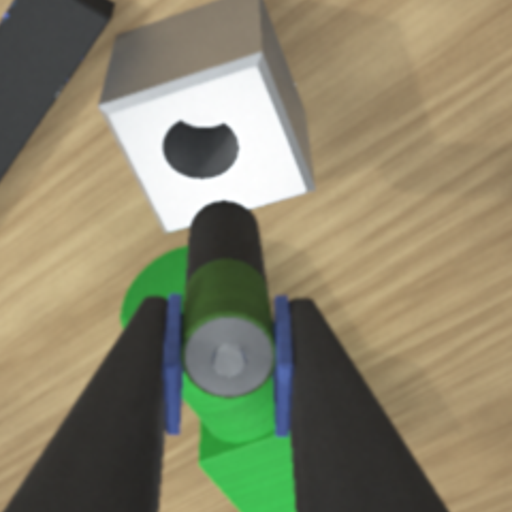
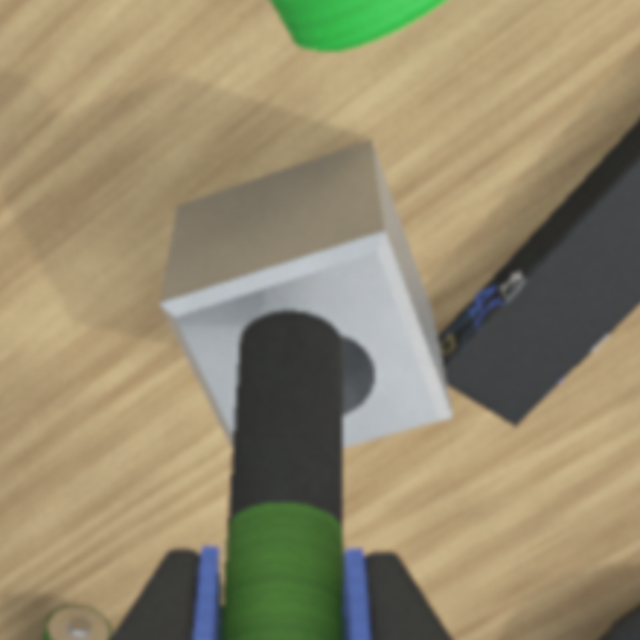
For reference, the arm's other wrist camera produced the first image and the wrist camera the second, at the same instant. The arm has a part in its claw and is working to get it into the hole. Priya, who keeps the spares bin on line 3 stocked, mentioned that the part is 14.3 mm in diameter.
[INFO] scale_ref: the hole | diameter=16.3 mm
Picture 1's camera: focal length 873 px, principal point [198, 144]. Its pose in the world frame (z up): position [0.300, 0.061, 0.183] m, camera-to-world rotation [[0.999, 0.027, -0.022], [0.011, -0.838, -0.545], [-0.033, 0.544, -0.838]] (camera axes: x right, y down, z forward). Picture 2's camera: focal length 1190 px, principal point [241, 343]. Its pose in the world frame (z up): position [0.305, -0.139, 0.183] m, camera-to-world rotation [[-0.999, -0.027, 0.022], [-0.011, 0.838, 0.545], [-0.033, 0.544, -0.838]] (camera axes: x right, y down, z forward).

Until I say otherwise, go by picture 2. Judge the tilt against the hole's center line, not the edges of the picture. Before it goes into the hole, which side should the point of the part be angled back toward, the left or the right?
It should be angled back toward the left.
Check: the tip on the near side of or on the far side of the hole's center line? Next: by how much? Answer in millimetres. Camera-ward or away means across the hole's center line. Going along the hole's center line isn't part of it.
near side, 13.2 mm
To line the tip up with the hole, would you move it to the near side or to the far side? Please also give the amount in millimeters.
far side, 13.2 mm
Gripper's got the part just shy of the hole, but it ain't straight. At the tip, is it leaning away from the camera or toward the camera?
Toward
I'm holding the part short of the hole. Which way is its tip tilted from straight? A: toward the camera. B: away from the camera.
A
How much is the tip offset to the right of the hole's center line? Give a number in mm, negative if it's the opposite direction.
-4.4
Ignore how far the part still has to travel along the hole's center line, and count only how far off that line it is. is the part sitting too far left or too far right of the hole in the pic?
too far left
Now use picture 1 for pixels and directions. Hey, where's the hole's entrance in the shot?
[200, 148]
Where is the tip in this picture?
[223, 231]
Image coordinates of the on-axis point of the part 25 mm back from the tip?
[226, 284]
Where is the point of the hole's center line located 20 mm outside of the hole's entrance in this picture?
[197, 207]
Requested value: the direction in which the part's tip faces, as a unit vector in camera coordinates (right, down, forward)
[0.01, -0.27, 0.96]
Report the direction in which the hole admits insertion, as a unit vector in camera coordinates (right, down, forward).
[0.03, -0.54, 0.84]
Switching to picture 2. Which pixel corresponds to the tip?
[290, 342]
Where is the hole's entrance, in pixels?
[321, 376]
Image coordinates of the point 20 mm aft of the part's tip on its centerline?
[287, 462]
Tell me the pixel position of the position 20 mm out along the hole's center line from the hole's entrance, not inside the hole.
[325, 459]
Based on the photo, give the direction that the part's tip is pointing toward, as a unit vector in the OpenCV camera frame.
[0.05, -0.77, 0.64]
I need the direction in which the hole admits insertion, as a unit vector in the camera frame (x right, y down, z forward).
[0.03, -0.54, 0.84]
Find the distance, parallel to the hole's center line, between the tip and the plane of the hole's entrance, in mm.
10.6 mm
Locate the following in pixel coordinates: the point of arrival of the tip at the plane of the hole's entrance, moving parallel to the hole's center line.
[290, 302]
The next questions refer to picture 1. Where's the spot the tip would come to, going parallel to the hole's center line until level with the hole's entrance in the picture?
[224, 200]
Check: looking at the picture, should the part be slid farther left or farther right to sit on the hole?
Farther left
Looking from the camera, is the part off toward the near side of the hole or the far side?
Far side
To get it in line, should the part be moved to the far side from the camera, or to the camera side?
To the camera side, 12.9 mm.
